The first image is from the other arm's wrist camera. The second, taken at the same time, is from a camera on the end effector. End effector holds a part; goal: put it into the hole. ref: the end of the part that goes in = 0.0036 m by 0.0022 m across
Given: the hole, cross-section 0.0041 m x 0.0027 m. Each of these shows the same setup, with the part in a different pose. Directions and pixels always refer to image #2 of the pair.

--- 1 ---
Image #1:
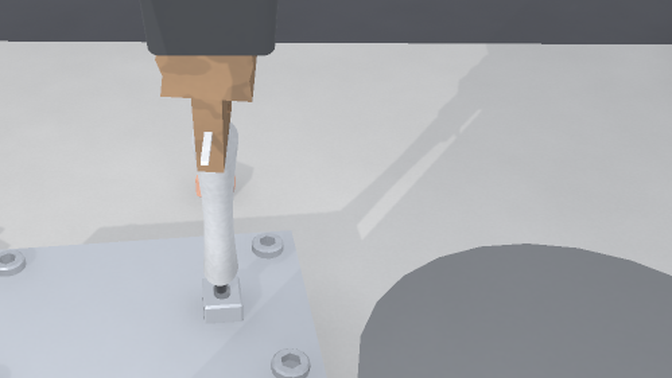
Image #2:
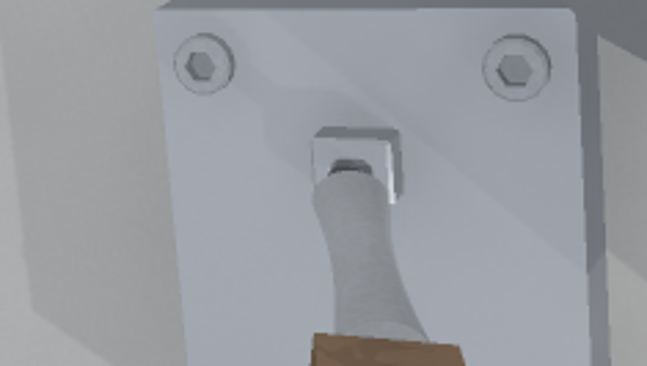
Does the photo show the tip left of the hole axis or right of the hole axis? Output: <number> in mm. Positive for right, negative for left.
-0.1
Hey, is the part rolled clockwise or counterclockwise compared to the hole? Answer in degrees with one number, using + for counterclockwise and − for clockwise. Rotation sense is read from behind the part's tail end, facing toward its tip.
-10.0
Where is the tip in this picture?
(346, 177)
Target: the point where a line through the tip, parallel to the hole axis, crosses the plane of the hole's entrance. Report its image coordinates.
(349, 173)
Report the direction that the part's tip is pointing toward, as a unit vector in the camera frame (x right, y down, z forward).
[0.02, -0.18, 0.98]

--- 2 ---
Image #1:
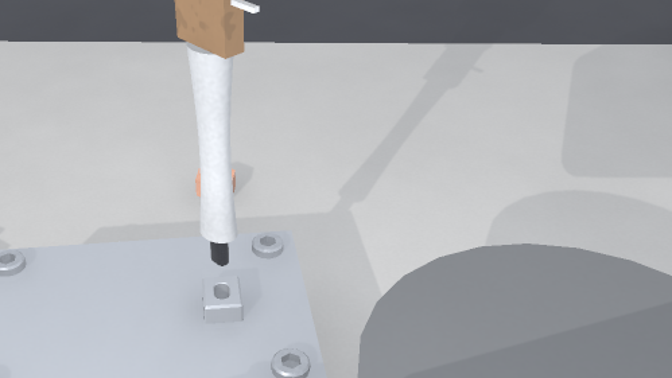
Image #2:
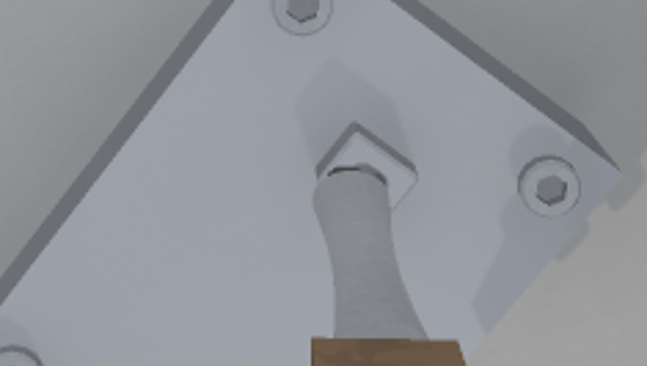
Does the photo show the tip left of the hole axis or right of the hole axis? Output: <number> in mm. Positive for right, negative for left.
-2.0
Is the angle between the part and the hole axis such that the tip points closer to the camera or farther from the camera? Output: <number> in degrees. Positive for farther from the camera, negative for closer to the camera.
0.0
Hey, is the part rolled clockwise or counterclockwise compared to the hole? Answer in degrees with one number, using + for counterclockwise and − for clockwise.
36.2
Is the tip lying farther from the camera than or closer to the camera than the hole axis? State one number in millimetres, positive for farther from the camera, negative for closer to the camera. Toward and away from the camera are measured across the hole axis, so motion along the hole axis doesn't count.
-2.4
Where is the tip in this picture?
(346, 177)
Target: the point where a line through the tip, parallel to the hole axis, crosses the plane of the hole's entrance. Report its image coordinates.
(343, 162)
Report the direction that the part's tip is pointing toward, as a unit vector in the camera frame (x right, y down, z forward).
[0.02, -0.18, 0.98]

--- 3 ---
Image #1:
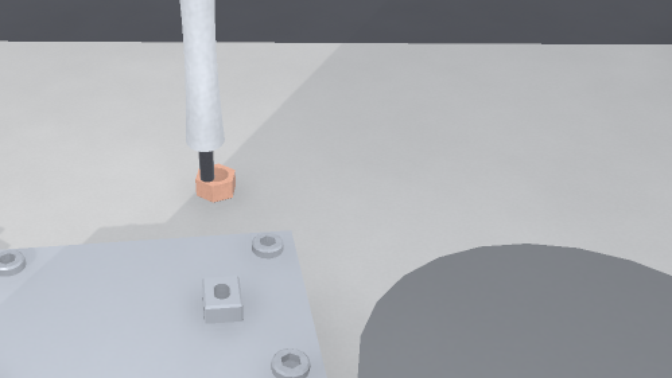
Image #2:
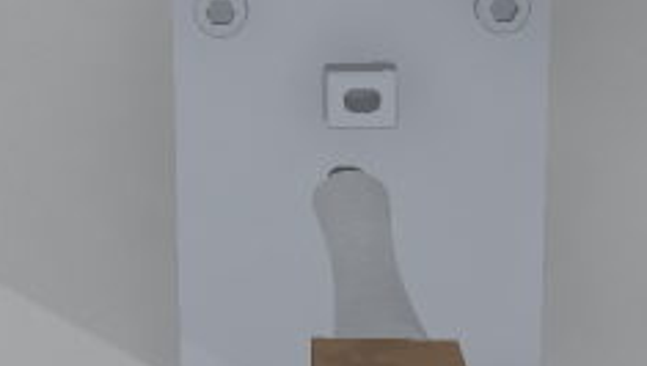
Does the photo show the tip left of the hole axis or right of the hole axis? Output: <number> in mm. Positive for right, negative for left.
-3.5
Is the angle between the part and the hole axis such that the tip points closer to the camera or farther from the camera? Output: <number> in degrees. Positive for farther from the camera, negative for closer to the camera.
0.0
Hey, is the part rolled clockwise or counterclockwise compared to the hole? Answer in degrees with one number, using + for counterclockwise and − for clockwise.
-1.4
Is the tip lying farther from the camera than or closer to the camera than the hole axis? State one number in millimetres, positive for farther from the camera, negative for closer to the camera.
0.5
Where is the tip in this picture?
(346, 177)
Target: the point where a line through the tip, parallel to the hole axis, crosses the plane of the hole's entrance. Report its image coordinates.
(332, 112)
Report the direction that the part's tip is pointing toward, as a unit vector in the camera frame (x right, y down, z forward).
[0.02, -0.18, 0.98]

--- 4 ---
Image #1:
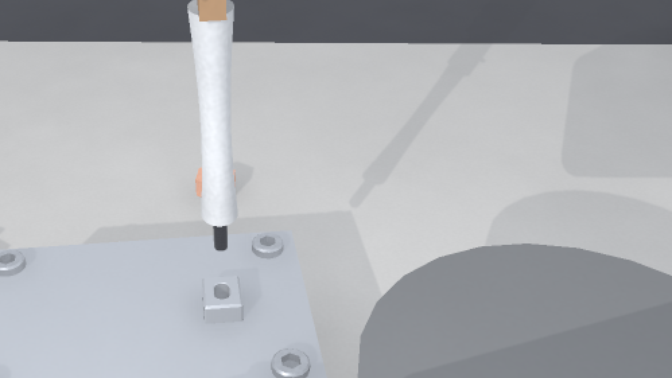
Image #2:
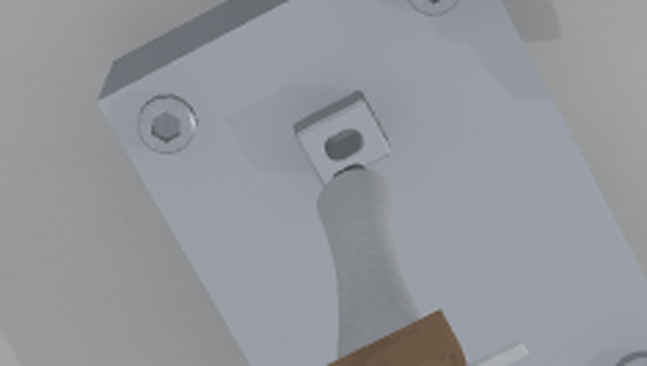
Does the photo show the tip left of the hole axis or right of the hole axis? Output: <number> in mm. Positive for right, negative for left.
-0.1
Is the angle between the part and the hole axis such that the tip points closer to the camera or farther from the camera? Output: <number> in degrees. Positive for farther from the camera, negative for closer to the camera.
0.0
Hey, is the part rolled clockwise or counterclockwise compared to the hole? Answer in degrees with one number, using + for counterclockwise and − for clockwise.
0.0
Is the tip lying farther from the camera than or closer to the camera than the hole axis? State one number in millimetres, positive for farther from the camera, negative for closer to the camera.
-0.2
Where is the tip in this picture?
(349, 177)
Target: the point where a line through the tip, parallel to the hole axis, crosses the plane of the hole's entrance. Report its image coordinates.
(342, 143)
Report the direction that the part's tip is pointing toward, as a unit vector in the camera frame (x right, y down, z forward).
[0.02, -0.18, 0.98]
